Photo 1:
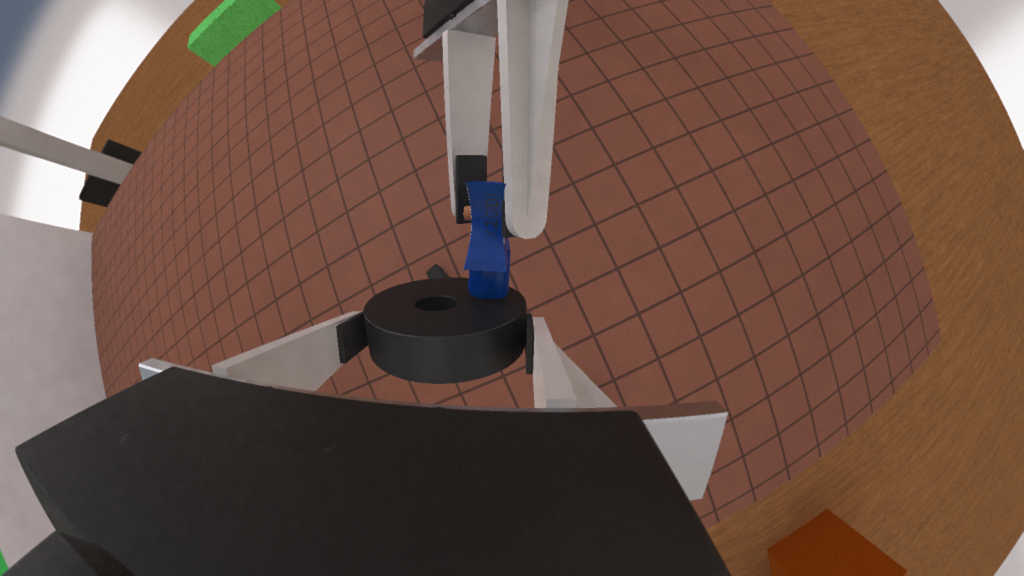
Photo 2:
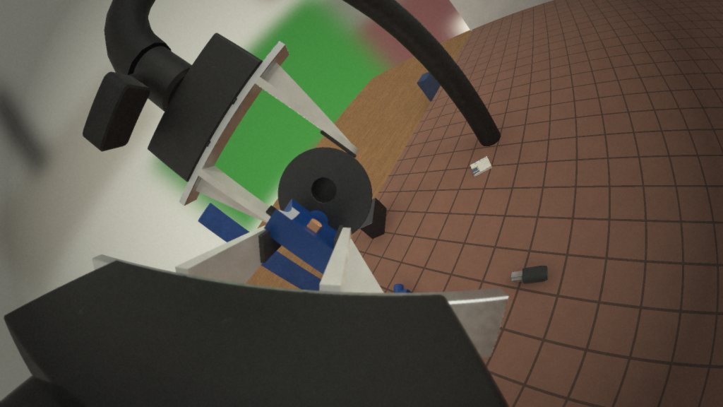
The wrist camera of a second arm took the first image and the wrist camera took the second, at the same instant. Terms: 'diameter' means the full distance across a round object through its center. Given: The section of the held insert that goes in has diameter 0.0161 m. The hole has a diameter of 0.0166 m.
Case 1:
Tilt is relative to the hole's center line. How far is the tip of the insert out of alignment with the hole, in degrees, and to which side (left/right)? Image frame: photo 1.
2 degrees, left
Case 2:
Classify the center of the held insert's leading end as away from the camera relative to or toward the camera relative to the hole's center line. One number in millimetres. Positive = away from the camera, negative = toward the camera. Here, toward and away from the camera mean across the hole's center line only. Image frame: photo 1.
5.2
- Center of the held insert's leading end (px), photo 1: (488, 292)
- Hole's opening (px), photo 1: (436, 302)
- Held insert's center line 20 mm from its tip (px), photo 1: (490, 243)
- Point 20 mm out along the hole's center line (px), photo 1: (433, 252)
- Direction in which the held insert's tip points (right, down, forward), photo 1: [-0.05, 0.95, 0.30]
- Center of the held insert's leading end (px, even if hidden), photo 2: (316, 221)
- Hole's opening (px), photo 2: (323, 190)
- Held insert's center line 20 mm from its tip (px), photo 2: (310, 230)
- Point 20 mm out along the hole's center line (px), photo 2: (318, 193)
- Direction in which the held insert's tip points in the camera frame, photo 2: [0.01, -0.19, 0.98]
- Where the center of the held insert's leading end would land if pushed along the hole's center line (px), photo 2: (317, 221)
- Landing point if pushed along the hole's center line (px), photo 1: (488, 296)
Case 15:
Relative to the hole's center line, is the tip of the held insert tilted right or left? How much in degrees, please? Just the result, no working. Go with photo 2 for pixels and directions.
0°
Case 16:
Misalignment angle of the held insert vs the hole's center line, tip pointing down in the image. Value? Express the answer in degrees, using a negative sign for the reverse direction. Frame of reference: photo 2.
-3
